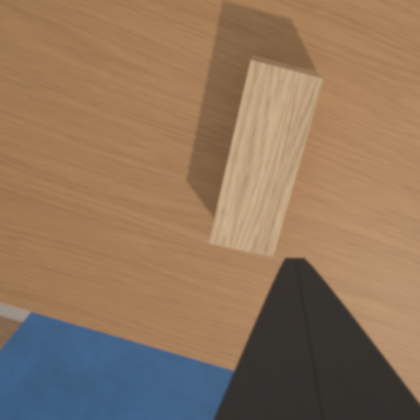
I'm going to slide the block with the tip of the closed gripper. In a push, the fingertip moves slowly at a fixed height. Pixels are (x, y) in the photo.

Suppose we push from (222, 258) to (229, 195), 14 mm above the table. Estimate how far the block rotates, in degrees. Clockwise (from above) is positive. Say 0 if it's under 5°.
8
